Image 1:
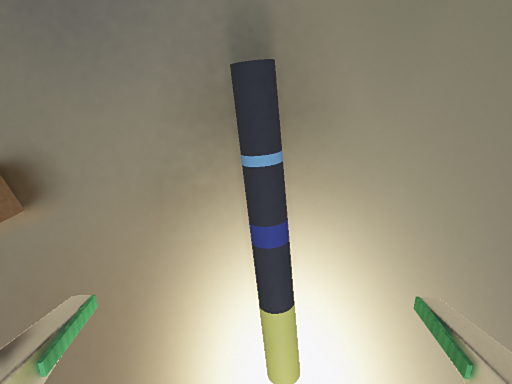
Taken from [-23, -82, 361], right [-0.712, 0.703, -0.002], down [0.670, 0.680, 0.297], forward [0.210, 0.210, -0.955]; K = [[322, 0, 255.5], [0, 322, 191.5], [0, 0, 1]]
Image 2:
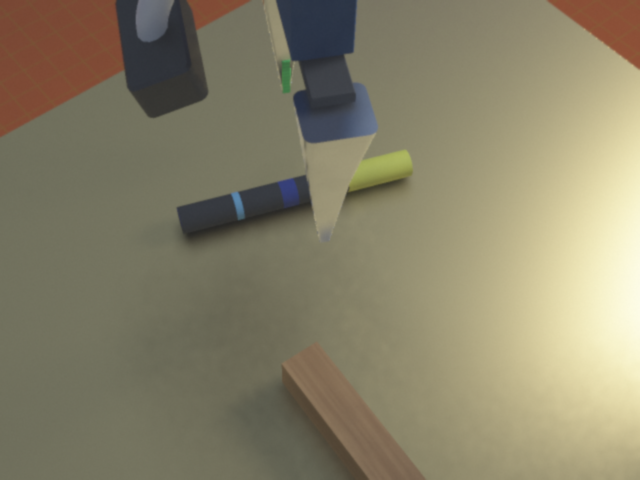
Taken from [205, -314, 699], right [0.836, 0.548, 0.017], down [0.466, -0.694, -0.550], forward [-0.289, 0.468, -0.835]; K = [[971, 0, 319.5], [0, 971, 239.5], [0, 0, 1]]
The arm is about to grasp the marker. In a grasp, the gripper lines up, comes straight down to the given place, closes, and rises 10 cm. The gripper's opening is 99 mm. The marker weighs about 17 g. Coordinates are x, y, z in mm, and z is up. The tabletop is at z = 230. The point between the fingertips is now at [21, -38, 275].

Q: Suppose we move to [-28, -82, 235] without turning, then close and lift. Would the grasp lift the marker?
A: Yes

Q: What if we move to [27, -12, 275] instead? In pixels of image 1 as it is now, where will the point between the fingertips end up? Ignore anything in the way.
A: [296, 358]

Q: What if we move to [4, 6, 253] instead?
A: [365, 306]

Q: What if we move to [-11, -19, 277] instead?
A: [378, 278]

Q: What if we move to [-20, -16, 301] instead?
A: [459, 322]

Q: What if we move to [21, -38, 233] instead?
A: [255, 242]

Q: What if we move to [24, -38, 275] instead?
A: [249, 306]
